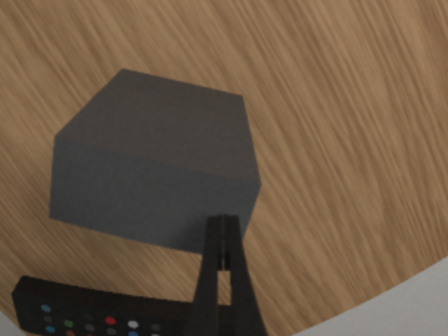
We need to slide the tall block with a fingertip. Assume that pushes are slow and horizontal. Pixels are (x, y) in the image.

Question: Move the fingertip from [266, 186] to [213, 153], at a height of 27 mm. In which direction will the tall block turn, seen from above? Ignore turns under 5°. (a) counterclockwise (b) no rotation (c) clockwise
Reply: b
